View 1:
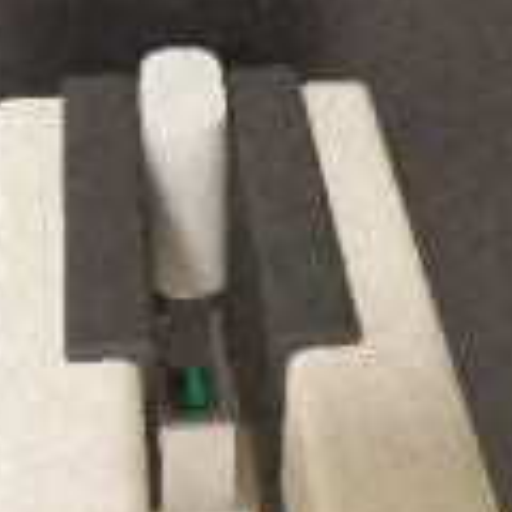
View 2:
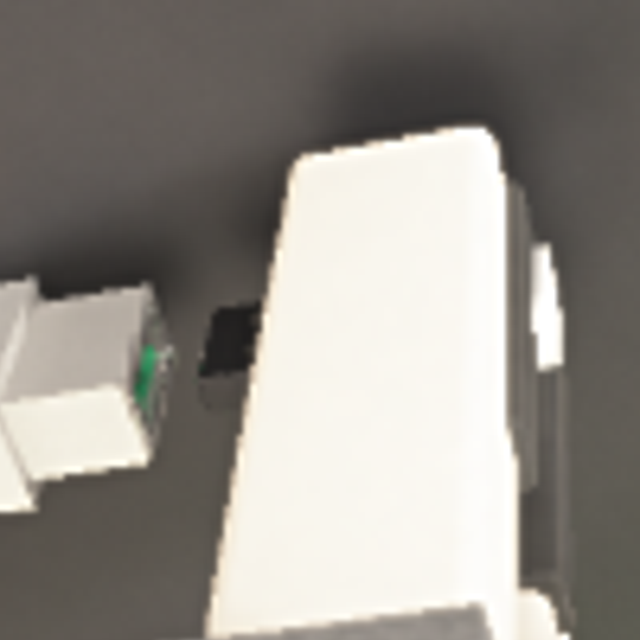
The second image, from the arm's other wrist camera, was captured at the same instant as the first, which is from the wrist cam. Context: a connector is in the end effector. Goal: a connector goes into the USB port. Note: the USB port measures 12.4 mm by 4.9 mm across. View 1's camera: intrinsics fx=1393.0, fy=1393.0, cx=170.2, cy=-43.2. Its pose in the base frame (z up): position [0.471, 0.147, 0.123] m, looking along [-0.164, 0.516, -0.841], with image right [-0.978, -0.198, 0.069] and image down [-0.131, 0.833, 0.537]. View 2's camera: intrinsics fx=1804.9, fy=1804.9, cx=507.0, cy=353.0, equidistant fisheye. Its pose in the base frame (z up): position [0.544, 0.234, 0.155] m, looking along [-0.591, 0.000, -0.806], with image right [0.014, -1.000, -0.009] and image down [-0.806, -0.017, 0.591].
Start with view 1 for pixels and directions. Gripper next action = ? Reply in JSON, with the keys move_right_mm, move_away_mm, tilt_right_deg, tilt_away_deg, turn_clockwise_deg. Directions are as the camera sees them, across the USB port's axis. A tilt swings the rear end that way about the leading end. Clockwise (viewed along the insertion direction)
{"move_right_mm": 0.0, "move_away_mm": -0.1, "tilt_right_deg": 0, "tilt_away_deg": 0, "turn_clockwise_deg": 0}
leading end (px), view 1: [186, 328]
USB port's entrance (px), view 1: [186, 366]
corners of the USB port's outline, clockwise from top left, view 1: [161, 327], [202, 325], [212, 409], [168, 411]
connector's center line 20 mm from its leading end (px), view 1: [184, 196]
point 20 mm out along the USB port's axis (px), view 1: [185, 240]
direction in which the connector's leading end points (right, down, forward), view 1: [0.02, 0.84, 0.54]
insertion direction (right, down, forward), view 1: [0.01, 0.84, 0.54]
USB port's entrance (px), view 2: [151, 371]
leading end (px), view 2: [210, 361]
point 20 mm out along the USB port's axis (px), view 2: [344, 340]
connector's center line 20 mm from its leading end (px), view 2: [405, 328]
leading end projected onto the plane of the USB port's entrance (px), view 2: [152, 370]
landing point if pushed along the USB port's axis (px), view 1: [186, 365]
